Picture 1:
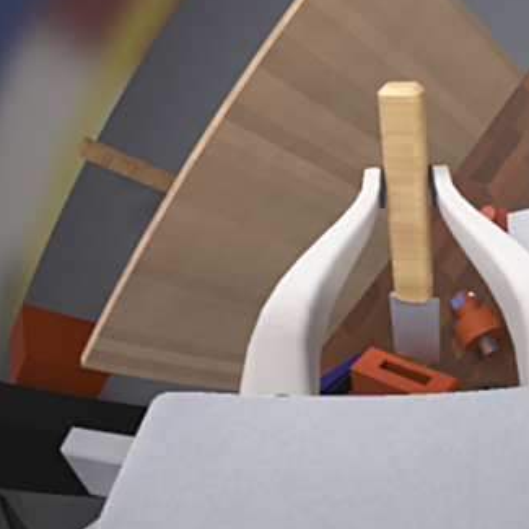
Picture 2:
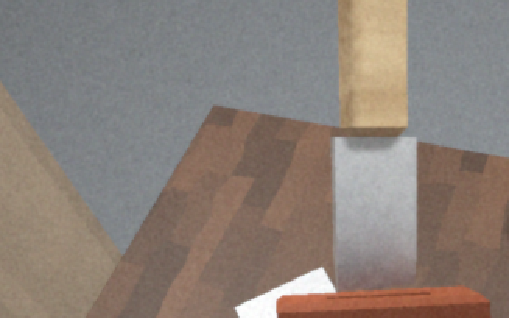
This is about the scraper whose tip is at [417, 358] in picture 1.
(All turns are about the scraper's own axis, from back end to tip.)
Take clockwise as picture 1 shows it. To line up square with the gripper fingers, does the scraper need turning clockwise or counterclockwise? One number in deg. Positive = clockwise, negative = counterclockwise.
-18

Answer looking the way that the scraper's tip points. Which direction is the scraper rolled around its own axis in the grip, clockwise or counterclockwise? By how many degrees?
18° clockwise
